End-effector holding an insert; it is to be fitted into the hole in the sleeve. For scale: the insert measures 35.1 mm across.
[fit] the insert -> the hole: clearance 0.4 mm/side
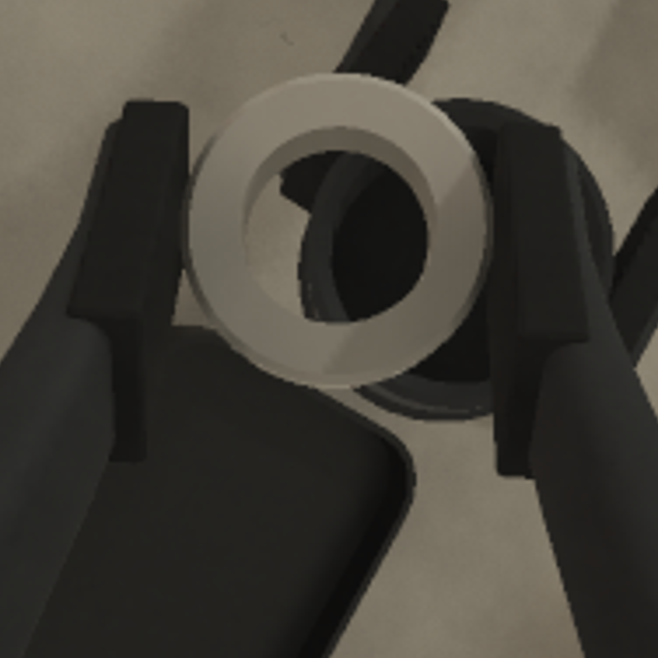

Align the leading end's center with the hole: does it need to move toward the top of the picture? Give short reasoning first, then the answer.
Leading end at (337, 240), hole at (461, 250)
Gap along the axis ≈ 23.3 mm
Pushed straight in, it lands at (336, 261)
Its miss has a component of 12.7 px toward the bottom of the picture
Scale that way ≈ 7.34 px/mm
Offset = 12.7 / 7.34 = 1.7 mm
Answer: Yes
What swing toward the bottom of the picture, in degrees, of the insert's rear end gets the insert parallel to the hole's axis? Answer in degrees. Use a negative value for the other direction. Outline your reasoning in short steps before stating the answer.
Leading end at (337, 240)
10 mm back along its center line: (338, 229)
If it were straight, that would be at (338, 229)
The difference has a component of 0.0 px toward the top of the picture
At about 8.72 px/mm, that's 0.0 / 8.72 = 0.0 mm
Its rear end leans asin(0.0 / 10) = 0° that way
Answer: 0
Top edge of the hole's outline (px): (462, 122)
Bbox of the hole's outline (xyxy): [331, 122, 589, 382]
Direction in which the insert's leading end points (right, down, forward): [-0.10, 0.24, 0.97]
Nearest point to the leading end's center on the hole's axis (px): (478, 227)
